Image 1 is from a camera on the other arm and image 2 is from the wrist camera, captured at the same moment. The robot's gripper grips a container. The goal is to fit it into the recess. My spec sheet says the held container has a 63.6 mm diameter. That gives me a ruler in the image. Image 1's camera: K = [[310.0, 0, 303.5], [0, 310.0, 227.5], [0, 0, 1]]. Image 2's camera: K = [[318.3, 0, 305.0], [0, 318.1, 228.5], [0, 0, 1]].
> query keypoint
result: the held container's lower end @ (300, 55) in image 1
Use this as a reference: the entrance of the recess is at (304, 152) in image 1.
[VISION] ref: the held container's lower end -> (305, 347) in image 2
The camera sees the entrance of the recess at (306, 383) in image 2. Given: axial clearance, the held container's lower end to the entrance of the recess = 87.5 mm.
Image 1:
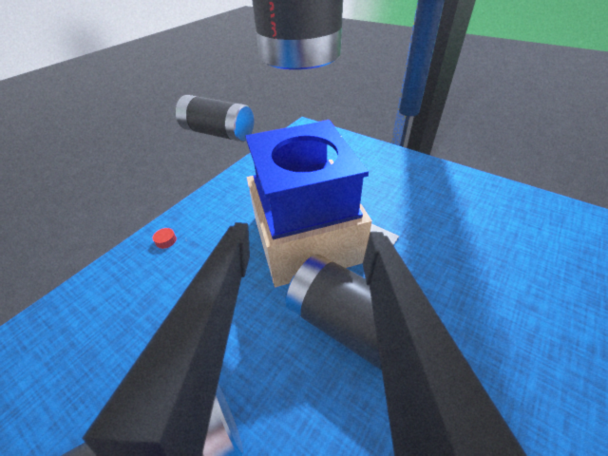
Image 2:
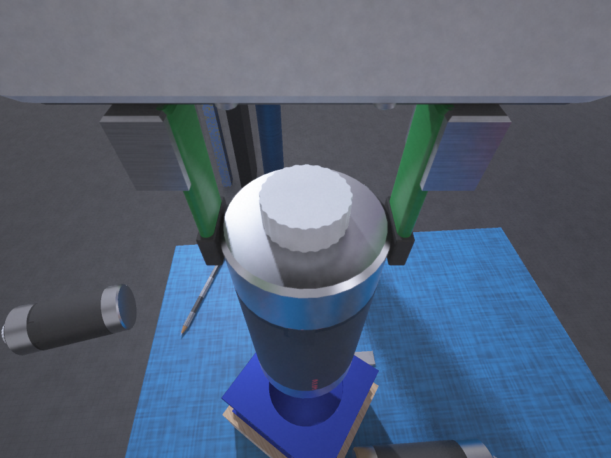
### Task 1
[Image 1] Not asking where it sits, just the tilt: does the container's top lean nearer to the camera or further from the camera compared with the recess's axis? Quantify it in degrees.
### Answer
0 degrees

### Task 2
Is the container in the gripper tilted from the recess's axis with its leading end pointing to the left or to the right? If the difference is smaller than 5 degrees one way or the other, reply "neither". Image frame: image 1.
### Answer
neither
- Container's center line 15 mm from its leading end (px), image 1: (299, 34)
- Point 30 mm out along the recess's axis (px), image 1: (303, 124)
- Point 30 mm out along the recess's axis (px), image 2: (306, 373)
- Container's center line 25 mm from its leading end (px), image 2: (305, 332)
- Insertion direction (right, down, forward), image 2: [0.00, 0.65, 0.76]
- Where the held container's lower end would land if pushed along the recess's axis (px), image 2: (305, 383)
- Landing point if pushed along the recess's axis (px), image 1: (304, 152)

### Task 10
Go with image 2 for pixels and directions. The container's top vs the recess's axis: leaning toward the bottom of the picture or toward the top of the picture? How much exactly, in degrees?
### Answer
0 degrees
